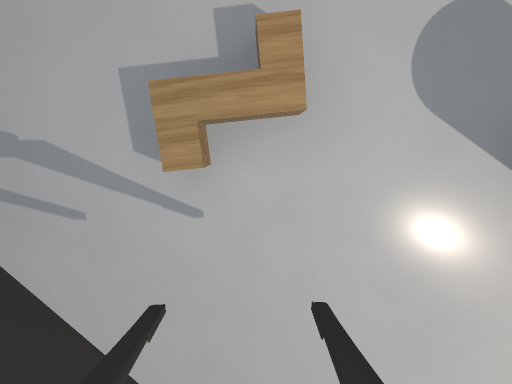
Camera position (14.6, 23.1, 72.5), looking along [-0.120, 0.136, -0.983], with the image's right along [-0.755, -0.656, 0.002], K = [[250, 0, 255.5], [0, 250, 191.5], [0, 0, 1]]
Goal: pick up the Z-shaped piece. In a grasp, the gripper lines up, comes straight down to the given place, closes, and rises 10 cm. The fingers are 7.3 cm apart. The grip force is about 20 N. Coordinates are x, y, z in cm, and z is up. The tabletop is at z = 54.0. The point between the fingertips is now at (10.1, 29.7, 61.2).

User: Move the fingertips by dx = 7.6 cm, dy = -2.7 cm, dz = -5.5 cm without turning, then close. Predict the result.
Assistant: It's held firmly, and lifts cleanly.
